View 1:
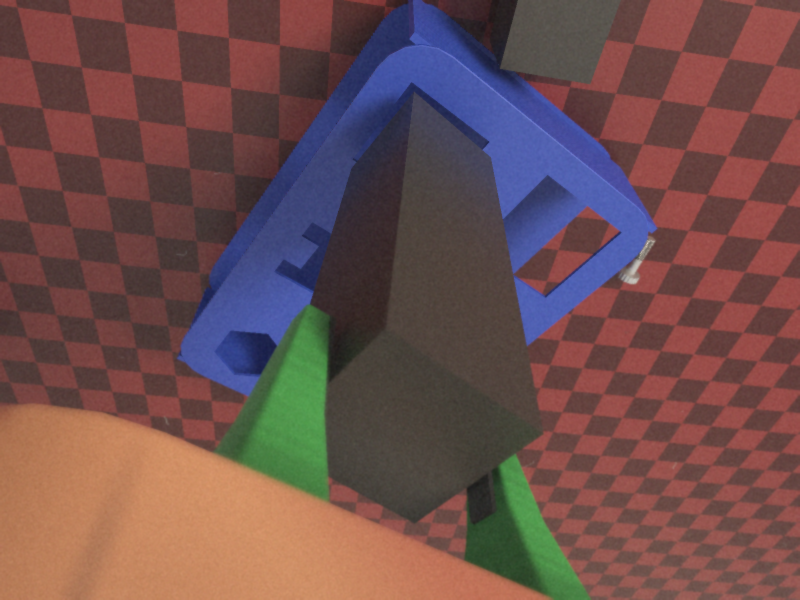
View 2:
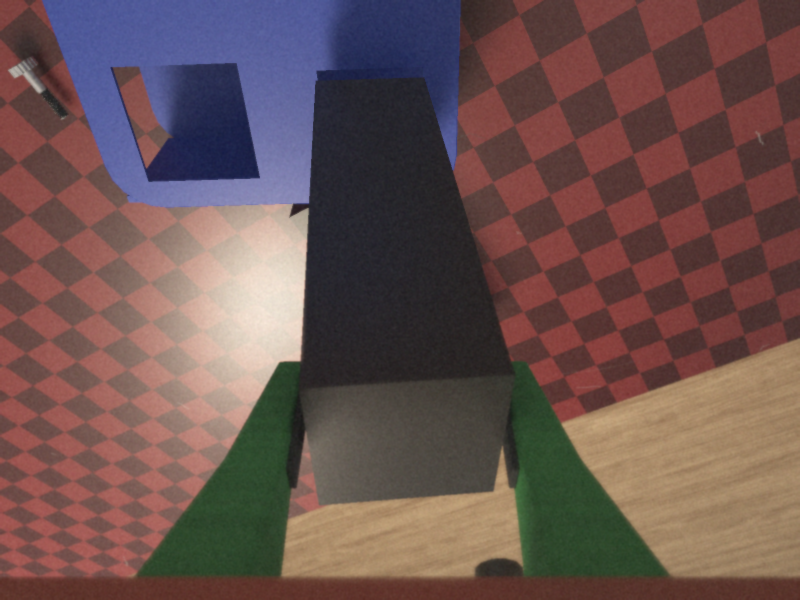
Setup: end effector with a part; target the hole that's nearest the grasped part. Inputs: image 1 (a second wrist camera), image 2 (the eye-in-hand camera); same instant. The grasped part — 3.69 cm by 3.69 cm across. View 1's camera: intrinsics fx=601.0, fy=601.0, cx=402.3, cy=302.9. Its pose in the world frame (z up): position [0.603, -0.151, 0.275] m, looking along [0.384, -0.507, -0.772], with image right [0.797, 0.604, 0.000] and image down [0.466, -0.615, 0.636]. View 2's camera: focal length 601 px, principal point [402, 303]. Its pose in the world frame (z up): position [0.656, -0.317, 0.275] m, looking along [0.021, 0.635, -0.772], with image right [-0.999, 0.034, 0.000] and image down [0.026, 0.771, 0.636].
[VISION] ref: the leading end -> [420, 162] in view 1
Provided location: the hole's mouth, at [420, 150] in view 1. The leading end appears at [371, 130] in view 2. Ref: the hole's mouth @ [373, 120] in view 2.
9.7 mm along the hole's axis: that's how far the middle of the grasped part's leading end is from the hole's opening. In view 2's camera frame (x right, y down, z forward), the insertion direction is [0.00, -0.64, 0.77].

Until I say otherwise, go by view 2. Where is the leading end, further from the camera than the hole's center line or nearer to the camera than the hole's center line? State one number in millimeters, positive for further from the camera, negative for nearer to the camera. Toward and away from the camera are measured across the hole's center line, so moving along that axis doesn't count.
-0.3
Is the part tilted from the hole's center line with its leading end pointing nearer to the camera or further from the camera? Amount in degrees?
1.1° nearer
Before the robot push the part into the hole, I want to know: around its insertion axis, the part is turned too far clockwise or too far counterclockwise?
Too far clockwise
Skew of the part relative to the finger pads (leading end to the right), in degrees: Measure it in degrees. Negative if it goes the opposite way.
-5.1
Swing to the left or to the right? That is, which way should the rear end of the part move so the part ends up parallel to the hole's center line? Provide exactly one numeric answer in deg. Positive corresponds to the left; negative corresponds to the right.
5.3
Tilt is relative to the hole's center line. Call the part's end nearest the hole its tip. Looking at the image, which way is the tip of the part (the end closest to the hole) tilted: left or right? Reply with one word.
left
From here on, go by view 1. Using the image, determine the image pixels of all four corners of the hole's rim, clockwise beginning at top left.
[411, 81], [489, 141], [428, 210], [352, 159]
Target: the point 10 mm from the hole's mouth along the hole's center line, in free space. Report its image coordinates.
[421, 162]
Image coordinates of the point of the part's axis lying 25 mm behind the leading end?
[418, 190]
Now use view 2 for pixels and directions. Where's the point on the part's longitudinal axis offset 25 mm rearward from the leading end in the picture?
[375, 163]
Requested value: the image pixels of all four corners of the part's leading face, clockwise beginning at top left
[315, 80], [424, 77], [421, 173], [324, 178]
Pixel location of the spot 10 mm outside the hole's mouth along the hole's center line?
[371, 131]
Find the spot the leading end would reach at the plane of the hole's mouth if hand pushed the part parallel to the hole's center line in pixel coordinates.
[372, 119]
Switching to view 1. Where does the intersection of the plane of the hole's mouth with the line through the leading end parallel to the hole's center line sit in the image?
[419, 151]
